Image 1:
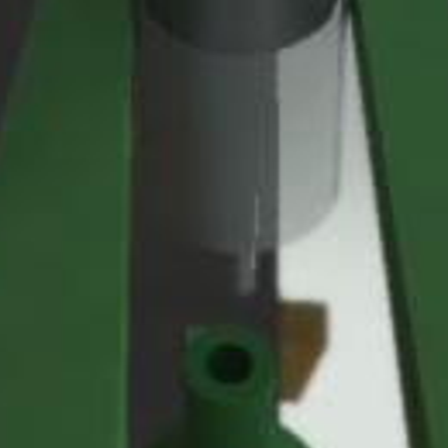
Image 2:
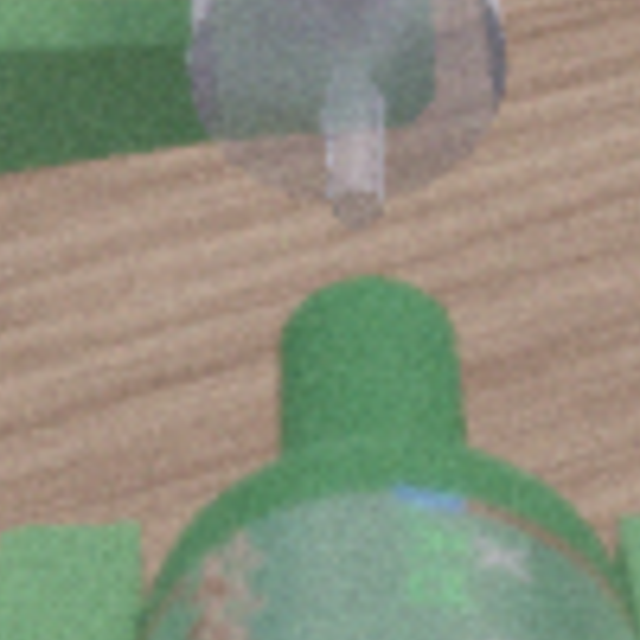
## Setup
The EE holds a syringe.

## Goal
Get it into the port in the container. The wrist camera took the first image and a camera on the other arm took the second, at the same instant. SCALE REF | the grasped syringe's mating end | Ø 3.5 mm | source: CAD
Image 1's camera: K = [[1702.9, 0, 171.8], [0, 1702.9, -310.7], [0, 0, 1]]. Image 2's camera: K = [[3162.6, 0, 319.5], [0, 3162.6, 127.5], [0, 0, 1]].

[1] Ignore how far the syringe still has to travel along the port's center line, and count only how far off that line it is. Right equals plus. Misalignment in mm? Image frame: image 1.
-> 1 mm
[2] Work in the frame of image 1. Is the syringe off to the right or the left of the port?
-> It's off to the right.
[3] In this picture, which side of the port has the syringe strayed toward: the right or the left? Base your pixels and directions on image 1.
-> It has strayed toward the right.
